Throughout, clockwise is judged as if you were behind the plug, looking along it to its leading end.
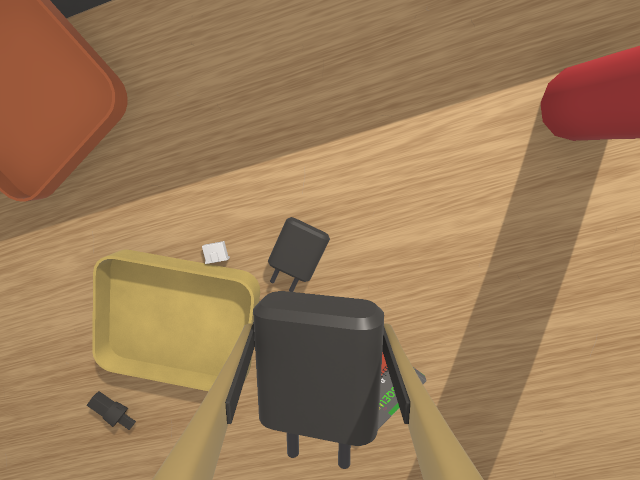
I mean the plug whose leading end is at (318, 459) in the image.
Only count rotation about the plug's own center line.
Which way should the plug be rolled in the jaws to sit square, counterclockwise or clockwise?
Counterclockwise
